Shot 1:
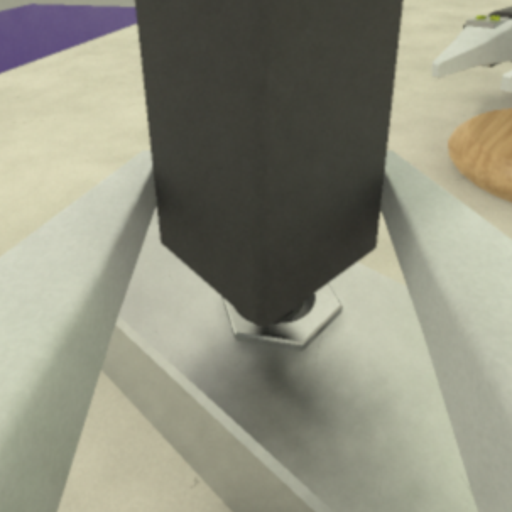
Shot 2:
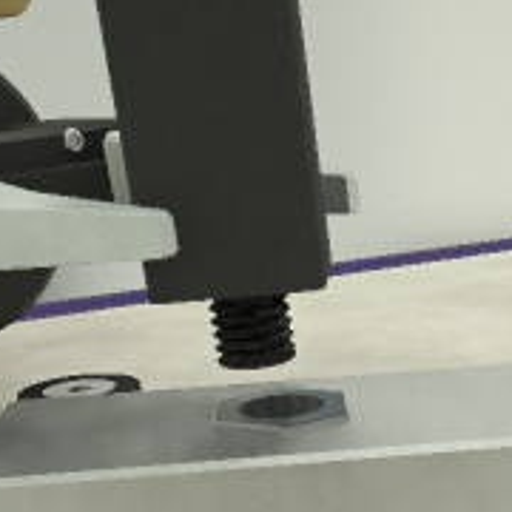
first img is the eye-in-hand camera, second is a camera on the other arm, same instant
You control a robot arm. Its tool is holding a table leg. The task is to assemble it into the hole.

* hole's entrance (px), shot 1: (279, 296)
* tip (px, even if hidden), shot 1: (267, 298)
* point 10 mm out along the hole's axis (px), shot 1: (279, 262)
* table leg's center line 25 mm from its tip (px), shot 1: (267, 200)
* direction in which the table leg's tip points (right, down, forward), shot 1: [0.00, 0.90, 0.44]
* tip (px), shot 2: (257, 360)
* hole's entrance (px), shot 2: (281, 406)
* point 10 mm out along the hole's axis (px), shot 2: (275, 354)
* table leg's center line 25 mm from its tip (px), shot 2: (237, 228)
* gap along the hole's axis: 7 mm
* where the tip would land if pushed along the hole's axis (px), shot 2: (261, 396)
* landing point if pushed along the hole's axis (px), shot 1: (268, 324)
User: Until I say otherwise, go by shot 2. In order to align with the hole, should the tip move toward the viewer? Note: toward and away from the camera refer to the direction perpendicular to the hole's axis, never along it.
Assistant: yes
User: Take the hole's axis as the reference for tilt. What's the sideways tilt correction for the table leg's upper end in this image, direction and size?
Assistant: Right, 2°
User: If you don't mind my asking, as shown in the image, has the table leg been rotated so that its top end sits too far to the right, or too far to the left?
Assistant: Its top end sits 2° too far to the left.
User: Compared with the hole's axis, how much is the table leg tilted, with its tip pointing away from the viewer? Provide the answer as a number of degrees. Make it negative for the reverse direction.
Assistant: 0
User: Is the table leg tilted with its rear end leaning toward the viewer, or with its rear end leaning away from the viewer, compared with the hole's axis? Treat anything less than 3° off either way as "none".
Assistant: none
